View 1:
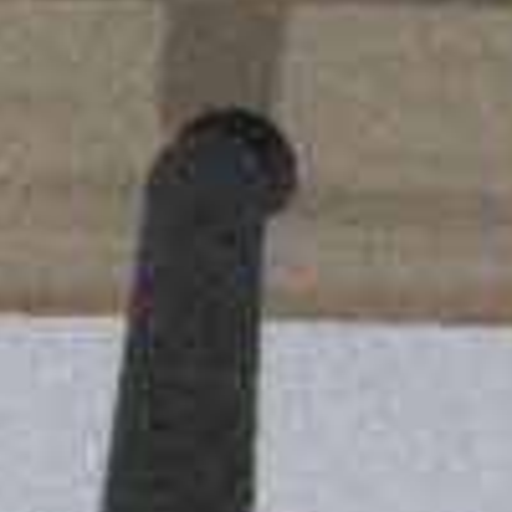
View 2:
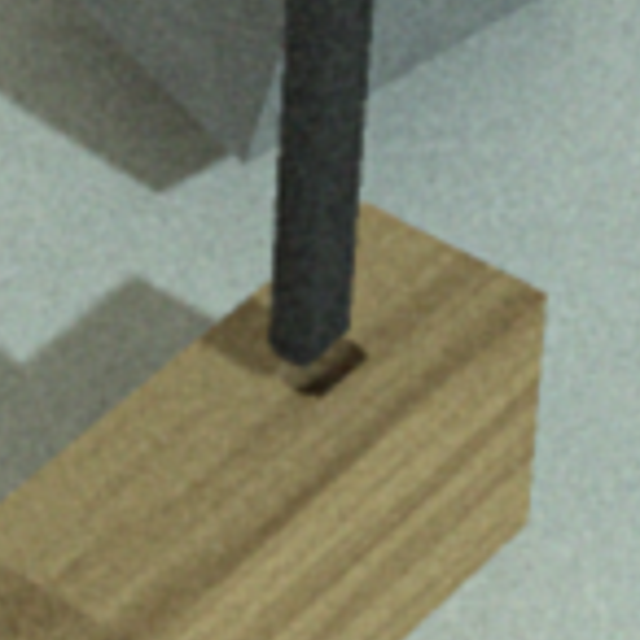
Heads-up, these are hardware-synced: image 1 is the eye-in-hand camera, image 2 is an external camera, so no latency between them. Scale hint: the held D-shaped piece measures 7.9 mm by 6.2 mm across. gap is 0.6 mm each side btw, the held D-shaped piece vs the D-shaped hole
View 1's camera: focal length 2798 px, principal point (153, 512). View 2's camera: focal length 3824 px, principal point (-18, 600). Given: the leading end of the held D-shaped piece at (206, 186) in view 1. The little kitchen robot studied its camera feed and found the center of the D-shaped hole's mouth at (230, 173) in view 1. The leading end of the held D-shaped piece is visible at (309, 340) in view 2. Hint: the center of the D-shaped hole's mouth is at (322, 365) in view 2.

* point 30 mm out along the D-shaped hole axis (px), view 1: (231, 330)
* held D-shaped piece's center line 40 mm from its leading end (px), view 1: (182, 454)
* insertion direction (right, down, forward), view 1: [0.02, -0.41, 0.91]
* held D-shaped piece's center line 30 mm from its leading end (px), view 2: (325, 101)
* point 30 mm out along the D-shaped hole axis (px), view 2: (328, 119)
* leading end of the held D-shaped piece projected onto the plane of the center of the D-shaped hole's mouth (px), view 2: (309, 372)
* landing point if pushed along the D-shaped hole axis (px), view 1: (207, 167)
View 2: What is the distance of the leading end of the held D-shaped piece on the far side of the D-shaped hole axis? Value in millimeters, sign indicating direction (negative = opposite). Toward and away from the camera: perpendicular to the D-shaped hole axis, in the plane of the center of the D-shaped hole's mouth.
-1.1
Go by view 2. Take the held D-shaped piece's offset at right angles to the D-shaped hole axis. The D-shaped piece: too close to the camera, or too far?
Too close
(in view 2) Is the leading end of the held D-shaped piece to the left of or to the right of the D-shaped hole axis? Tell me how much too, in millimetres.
left, 1.2 mm
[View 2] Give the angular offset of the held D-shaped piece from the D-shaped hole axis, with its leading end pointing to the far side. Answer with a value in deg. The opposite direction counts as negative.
3
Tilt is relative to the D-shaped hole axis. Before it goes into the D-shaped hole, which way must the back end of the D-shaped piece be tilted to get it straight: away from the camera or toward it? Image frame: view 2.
The back end must be tilted 3° away from the camera.
